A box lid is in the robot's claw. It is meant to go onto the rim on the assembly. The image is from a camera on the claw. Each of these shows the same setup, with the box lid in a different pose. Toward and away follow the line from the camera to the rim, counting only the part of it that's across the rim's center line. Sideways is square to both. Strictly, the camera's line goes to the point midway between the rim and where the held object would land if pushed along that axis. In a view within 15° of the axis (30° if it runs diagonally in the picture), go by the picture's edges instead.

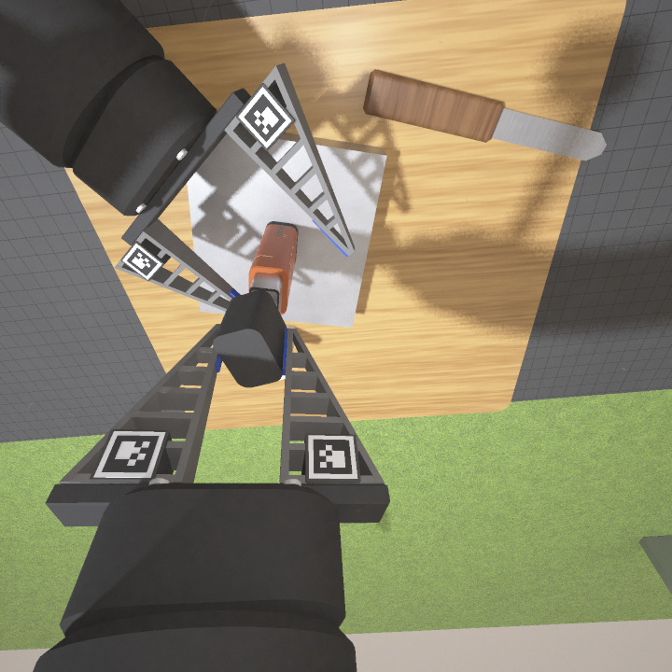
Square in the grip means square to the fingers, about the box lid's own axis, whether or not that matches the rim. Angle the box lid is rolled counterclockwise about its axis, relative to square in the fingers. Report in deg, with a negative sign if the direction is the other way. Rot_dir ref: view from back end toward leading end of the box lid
25

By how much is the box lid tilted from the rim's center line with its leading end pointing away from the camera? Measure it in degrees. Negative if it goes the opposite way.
0

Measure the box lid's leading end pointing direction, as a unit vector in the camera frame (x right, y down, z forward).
[-0.01, -0.60, 0.80]

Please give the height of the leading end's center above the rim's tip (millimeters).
12 mm

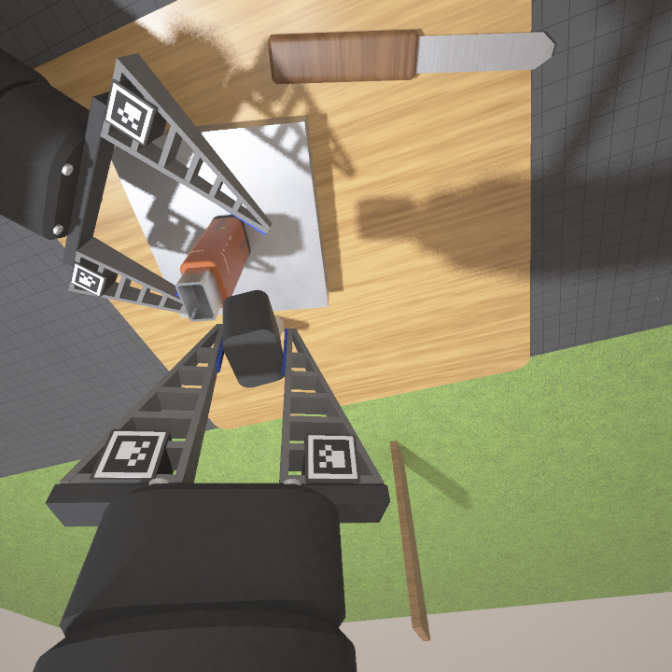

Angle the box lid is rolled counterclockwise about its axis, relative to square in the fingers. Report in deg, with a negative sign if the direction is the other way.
16

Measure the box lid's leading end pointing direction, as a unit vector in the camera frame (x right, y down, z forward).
[-0.23, -0.62, 0.75]

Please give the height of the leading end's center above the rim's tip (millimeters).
16 mm

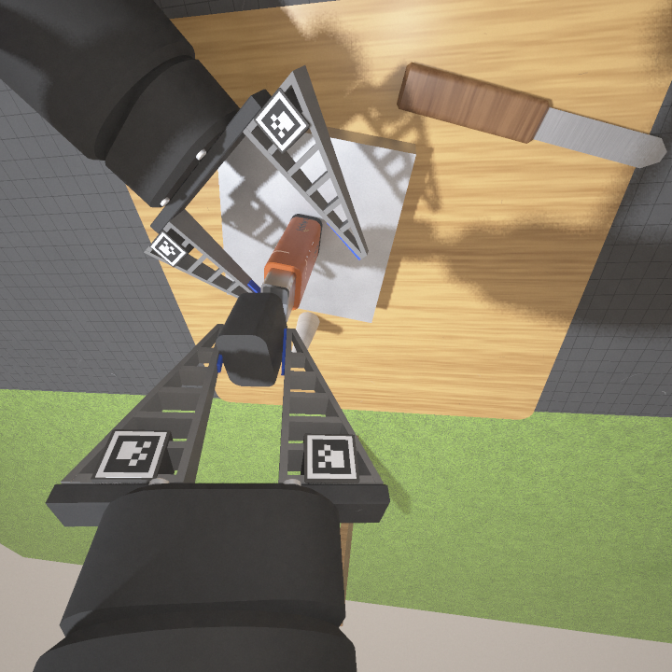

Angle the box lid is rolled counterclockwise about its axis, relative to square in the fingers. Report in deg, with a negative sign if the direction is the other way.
12

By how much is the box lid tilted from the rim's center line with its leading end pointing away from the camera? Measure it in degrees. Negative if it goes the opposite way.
1

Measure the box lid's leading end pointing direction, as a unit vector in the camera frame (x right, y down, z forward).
[0.09, -0.65, 0.76]

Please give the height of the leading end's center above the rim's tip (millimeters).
19 mm

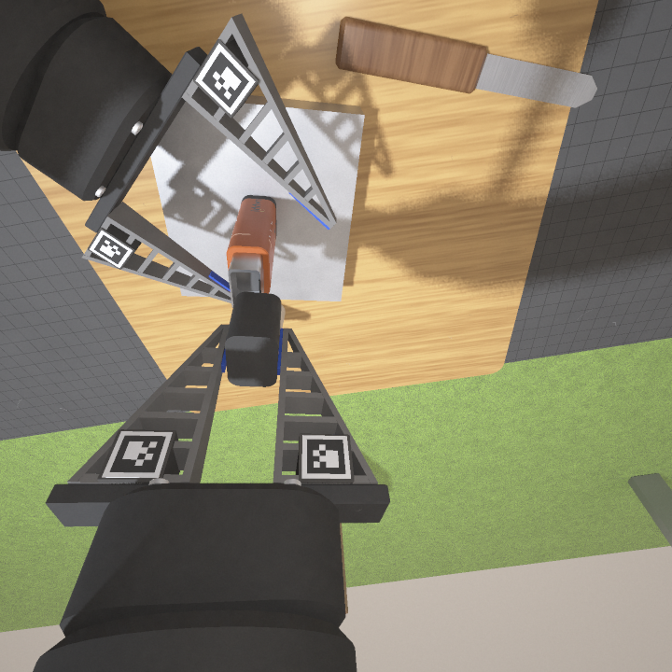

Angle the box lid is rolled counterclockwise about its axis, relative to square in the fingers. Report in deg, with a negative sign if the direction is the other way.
0

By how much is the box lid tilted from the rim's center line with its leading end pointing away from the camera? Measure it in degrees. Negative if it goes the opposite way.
0

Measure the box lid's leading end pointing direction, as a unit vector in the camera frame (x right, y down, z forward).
[-0.07, -0.67, 0.74]

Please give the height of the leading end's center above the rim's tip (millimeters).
11 mm

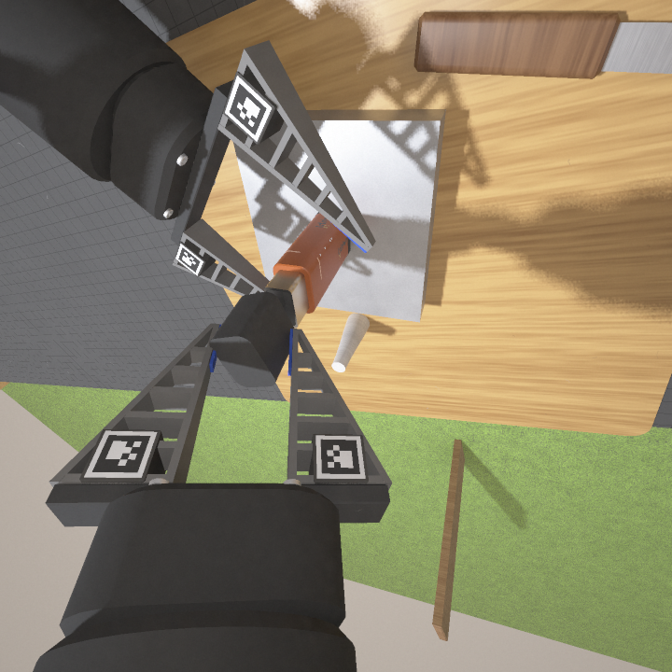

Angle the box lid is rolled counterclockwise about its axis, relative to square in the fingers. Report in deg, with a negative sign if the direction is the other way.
29

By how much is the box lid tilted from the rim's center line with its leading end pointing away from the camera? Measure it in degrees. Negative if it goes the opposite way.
3

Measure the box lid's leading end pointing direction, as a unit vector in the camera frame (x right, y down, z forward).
[0.24, -0.67, 0.70]

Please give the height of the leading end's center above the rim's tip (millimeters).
9 mm

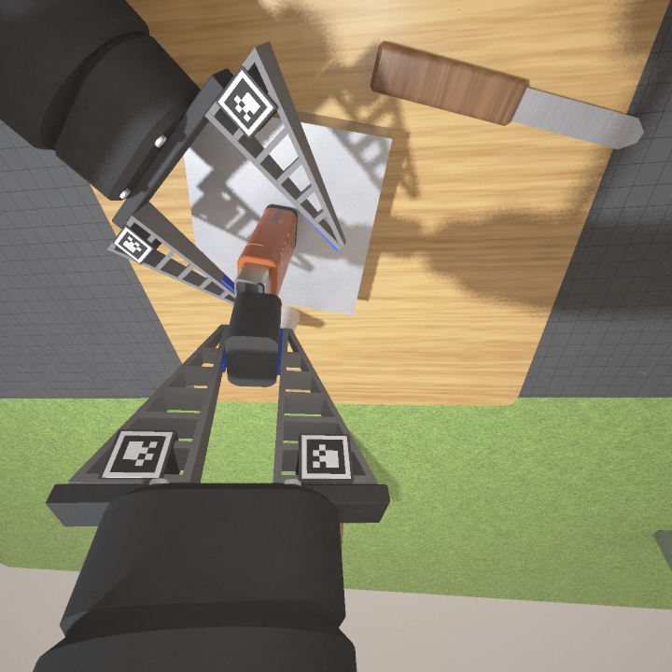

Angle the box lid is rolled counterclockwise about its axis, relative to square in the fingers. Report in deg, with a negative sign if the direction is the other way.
0

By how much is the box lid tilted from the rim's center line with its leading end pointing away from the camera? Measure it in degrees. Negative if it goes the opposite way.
4

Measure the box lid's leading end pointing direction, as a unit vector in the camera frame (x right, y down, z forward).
[-0.07, -0.67, 0.74]

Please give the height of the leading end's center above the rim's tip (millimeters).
12 mm

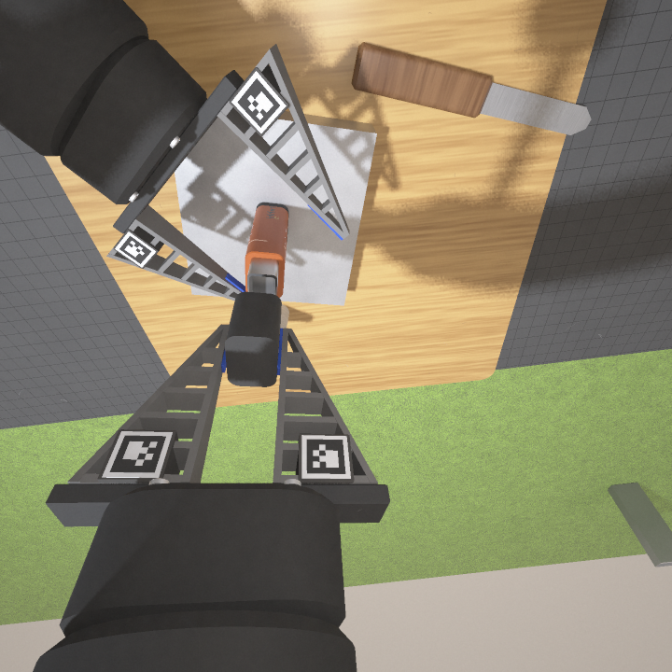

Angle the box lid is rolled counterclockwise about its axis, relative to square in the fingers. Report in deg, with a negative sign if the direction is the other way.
0

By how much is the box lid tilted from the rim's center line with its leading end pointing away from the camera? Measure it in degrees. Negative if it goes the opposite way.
0

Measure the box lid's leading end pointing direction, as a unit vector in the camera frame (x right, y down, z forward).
[-0.07, -0.67, 0.74]

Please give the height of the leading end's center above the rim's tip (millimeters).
20 mm

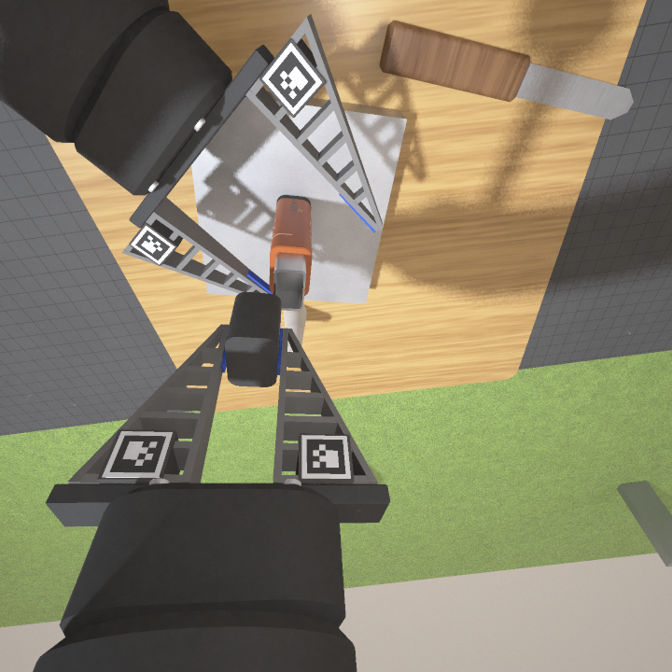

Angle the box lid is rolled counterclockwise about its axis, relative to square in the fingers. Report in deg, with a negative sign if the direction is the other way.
0

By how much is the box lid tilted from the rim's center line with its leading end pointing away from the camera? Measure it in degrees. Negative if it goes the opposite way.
-1

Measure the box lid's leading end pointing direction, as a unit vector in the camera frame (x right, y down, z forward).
[-0.07, -0.68, 0.73]

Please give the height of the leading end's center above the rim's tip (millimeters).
9 mm
